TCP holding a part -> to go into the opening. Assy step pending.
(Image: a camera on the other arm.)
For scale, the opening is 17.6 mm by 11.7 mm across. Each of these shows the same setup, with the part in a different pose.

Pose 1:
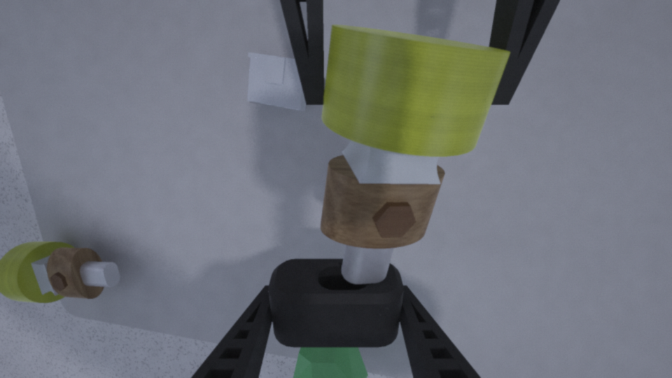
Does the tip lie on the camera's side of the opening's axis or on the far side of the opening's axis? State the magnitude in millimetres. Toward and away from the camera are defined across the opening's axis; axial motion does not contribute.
Camera's side, 0.1 mm

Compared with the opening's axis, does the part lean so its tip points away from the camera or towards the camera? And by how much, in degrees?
Away, 1.9°

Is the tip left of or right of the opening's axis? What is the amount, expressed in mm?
Right, 6.8 mm

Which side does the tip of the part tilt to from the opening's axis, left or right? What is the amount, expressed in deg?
Left, 7.6°
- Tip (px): (363, 273)
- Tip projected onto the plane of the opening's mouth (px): (363, 276)

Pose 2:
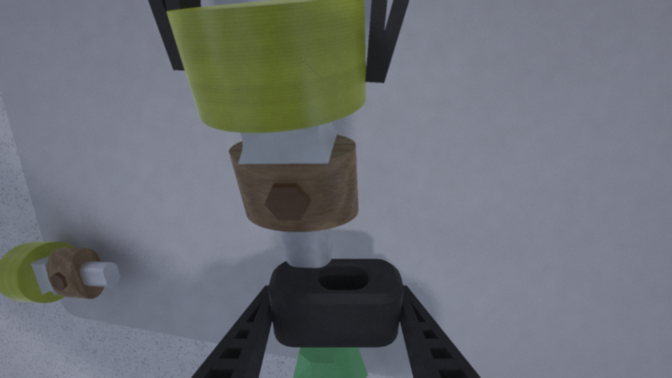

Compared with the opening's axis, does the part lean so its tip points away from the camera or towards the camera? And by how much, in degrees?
Away, 5.6°

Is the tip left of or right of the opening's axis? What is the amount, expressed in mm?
Left, 11.3 mm

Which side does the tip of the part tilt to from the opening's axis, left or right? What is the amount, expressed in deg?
Right, 4.3°
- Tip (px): (309, 257)
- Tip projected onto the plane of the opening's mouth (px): (310, 276)
